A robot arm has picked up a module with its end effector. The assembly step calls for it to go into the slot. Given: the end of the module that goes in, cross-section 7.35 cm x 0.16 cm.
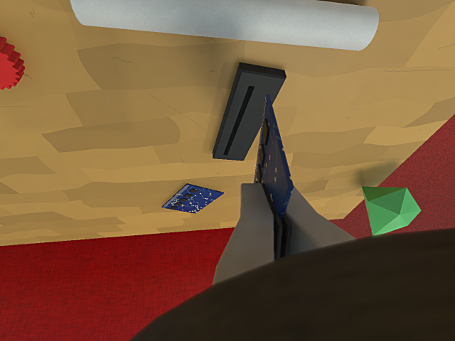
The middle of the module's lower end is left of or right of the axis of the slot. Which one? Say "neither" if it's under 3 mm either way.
Right
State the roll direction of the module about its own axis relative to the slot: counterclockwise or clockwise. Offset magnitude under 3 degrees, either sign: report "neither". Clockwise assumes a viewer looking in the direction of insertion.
Counterclockwise
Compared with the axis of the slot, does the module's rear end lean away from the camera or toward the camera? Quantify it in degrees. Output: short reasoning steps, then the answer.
Leading end at (258, 154)
10 mm back along its center line: (261, 168)
If it were straight, that would be at (261, 170)
The difference has a component of 1.7 px toward the camera
At about 0.98 px/mm, that's 1.7 / 0.98 = 1.7 mm
Its rear end leans asin(1.7 / 10) = 10° that way, so its leading end points away from the camera
Answer: Toward, 10 degrees
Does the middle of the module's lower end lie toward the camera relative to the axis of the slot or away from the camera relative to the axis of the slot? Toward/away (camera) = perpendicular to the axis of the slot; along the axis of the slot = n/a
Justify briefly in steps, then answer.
Leading end at (258, 154), slot at (236, 126)
Gap along the axis ≈ 47.7 mm
Pushed straight in, it lands at (249, 94)
Its miss has a component of 29.6 px toward the camera
Scale that way ≈ 1.03 px/mm
Offset = 29.6 / 1.03 = 28.7 mm
Answer: Toward
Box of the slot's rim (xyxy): [223, 85, 254, 155]
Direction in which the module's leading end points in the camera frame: [-0.03, -0.75, 0.66]
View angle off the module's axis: 46 degrees
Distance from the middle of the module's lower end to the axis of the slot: 31.2 mm
